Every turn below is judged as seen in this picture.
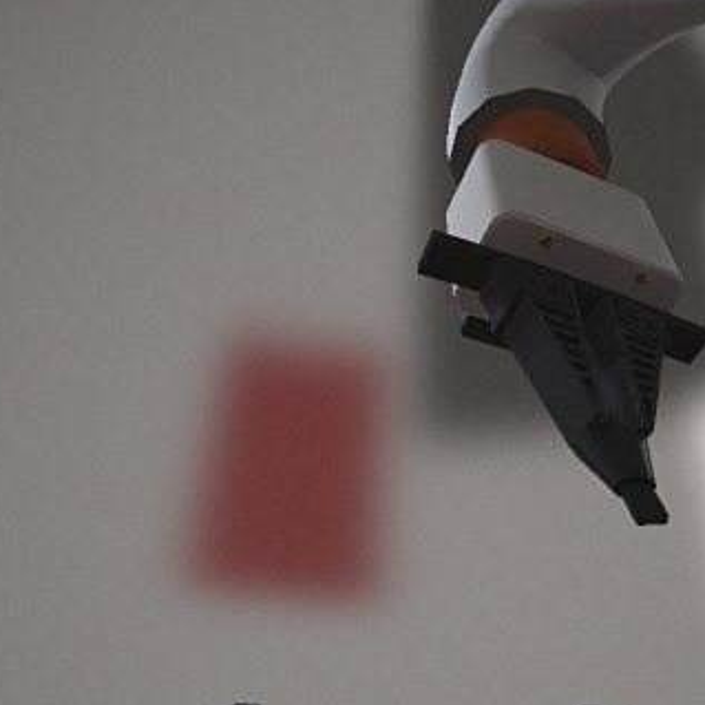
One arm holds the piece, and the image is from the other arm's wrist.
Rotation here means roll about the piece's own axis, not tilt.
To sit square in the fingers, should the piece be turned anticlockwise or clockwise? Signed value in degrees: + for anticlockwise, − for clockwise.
-17.7

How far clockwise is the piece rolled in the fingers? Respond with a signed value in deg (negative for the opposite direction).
-17.7
